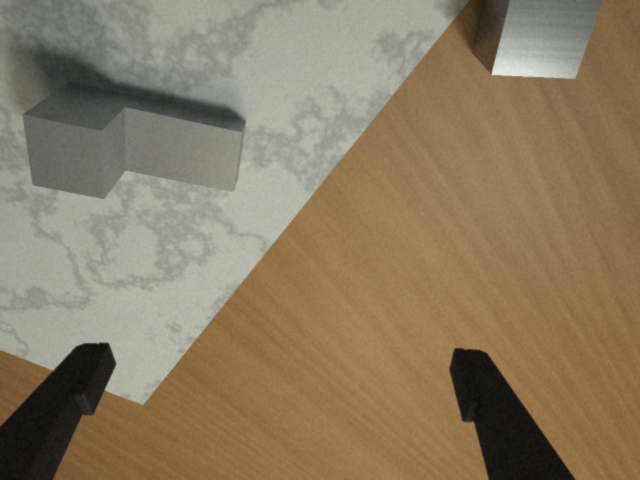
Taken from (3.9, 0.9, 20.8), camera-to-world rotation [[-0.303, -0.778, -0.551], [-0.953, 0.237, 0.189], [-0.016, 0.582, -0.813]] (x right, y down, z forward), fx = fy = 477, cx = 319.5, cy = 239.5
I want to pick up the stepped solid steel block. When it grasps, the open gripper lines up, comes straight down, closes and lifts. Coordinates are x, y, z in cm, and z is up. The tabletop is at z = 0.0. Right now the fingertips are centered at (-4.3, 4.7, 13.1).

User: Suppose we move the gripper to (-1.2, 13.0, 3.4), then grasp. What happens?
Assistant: It's held firmly, and lifts cleanly.

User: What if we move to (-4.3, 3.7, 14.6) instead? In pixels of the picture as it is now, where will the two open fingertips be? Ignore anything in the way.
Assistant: (126, 399) and (512, 406)
